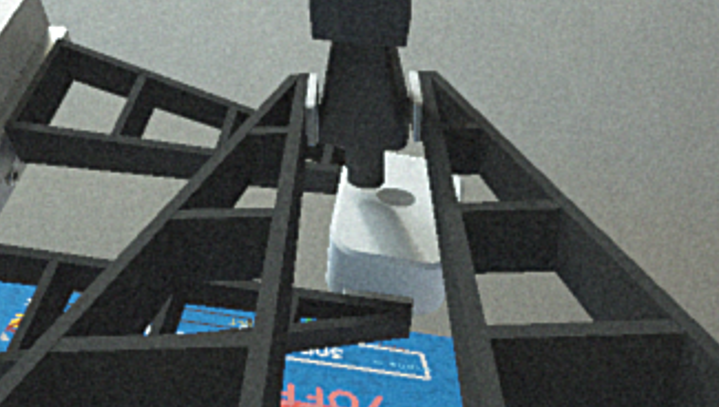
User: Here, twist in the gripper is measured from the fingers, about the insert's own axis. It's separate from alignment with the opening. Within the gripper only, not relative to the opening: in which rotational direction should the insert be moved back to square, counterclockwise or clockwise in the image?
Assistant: Counterclockwise
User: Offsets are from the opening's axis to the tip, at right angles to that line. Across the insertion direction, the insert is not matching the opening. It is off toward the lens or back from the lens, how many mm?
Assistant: Back from the lens, 1.0 mm.
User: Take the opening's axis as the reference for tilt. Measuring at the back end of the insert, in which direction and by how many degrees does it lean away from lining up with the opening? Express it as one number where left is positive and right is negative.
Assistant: +5°
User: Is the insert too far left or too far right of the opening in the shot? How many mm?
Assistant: Left, 7.1 mm
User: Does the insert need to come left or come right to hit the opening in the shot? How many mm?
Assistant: Right, 7.1 mm
